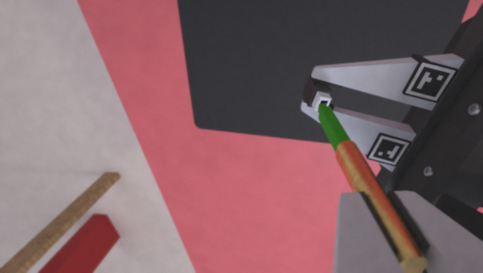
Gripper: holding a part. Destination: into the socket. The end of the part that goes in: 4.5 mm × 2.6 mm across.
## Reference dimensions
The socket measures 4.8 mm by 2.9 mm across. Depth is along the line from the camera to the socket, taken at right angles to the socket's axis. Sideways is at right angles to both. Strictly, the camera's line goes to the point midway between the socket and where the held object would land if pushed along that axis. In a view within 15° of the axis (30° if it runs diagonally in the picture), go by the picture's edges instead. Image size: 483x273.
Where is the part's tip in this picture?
[321, 107]

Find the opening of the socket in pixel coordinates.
[322, 104]

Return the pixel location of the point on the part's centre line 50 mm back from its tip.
[365, 187]

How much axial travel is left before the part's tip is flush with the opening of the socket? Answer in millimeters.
11 mm

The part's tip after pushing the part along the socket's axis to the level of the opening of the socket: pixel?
[315, 96]

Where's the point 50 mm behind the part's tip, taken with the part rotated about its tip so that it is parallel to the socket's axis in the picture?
[360, 186]

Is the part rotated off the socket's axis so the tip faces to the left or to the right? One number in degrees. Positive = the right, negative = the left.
-1.2

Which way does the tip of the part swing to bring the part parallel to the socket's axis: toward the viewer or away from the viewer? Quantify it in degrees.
Away, 1.1°

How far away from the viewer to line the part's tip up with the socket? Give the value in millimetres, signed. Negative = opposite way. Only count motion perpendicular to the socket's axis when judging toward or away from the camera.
6

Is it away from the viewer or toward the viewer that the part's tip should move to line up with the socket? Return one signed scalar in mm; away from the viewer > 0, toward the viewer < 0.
6

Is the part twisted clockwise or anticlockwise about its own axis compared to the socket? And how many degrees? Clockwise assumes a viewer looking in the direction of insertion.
Hard to tell from this view: somewhere between 7.0° anticlockwise and 36.0° anticlockwise. A closer look or another angle would help.
